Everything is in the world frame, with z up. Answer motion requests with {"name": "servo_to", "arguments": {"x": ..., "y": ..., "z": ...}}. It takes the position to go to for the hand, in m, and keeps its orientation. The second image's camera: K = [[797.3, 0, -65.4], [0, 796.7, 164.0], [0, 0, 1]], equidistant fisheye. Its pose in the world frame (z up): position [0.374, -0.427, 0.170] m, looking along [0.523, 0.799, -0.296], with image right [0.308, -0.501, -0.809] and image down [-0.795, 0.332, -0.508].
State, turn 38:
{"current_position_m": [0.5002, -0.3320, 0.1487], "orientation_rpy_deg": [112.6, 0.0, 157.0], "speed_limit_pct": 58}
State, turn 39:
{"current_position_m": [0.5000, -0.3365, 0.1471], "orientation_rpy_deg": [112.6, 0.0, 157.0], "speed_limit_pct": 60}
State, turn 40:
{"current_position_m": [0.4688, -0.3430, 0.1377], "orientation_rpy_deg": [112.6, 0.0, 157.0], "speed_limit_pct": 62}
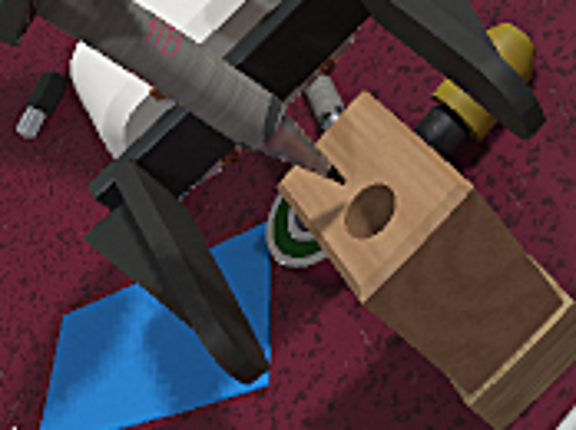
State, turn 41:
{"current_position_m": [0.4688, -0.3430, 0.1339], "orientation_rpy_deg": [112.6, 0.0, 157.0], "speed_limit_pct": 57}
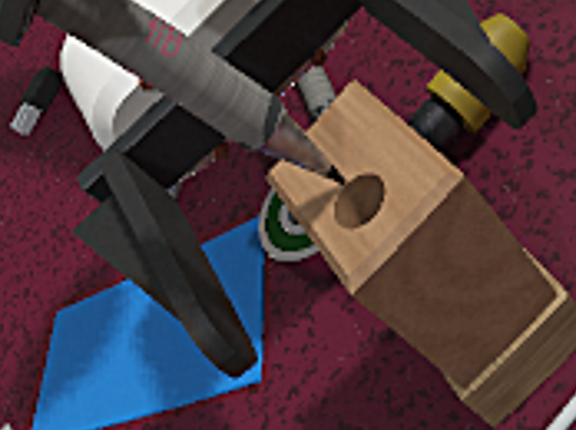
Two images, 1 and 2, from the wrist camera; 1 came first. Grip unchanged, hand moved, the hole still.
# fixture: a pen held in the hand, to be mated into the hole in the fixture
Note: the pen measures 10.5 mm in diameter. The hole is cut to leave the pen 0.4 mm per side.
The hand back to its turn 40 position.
{"name": "servo_to", "arguments": {"x": 0.4688, "y": -0.3430, "z": 0.1377}}

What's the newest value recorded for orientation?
[112.6, 0.0, 157.0]
